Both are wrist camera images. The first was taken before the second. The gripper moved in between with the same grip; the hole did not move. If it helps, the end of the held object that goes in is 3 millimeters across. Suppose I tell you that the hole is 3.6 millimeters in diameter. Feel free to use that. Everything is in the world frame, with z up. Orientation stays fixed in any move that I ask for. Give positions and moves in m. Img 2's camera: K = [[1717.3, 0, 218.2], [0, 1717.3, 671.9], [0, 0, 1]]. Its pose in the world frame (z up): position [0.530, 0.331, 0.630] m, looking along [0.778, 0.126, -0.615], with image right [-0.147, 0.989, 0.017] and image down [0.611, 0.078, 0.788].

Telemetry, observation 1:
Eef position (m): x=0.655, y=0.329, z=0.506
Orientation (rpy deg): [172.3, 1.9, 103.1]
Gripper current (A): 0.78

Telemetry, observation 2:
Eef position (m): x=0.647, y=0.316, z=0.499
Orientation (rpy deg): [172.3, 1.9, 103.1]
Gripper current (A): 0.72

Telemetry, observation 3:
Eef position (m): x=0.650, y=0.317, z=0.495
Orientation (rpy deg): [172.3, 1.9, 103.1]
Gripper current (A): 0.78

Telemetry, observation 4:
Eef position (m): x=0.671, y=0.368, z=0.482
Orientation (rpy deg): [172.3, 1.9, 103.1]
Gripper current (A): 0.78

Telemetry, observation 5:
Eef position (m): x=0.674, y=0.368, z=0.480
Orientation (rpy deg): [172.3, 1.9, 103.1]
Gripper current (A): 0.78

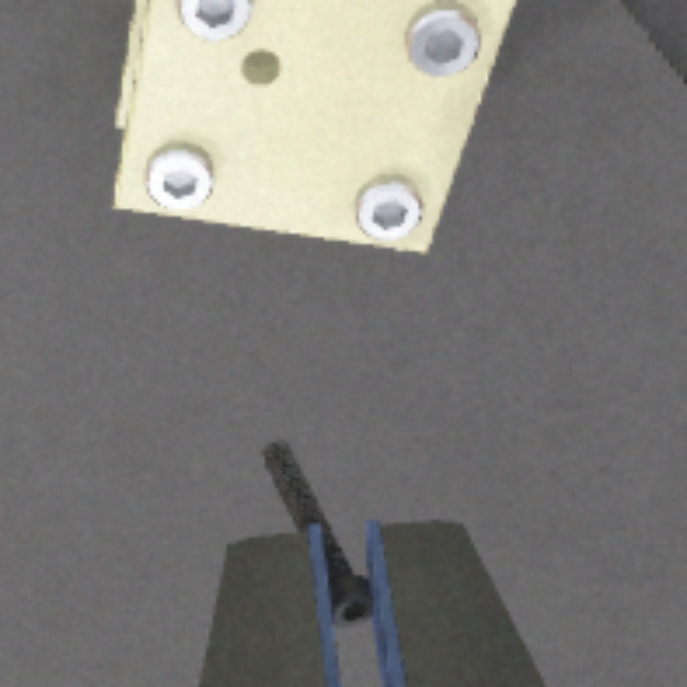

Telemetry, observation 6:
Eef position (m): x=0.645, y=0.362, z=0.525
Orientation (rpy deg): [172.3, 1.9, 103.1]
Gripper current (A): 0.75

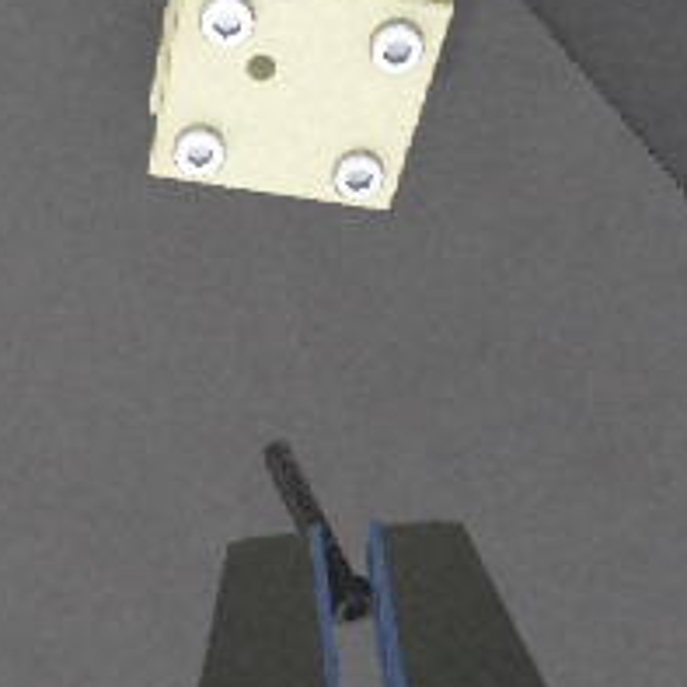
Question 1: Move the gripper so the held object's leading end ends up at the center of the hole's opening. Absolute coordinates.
x=0.643, y=0.362, z=0.463
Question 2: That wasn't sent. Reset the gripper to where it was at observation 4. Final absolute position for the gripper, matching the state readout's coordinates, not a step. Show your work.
Now at x=0.645, y=0.362, z=0.525
Move by x=0.026, y=0.006, z=-0.043
x: 0.645 + 0.026 = 0.671
y: 0.362 + 0.006 = 0.368
z: 0.525 - 0.043 = 0.482
So: x=0.671, y=0.368, z=0.482
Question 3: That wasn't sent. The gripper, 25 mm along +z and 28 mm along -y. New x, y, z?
x=0.645, y=0.334, z=0.550
